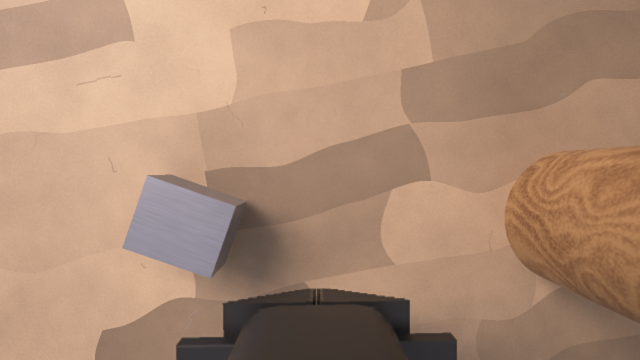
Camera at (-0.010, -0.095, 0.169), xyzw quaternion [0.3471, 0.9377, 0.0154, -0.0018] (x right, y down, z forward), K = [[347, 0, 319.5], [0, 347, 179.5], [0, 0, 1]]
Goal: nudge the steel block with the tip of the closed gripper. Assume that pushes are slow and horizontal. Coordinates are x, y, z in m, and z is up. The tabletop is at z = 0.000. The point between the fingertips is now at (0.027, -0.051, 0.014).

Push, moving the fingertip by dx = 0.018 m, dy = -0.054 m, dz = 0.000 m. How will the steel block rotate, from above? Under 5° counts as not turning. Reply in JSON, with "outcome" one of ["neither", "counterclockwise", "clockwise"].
{"outcome": "neither"}

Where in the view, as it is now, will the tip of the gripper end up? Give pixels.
(207, 236)

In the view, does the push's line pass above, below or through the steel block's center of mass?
Through it

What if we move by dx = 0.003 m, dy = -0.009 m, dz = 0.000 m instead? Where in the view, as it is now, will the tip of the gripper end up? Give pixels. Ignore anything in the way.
(299, 288)
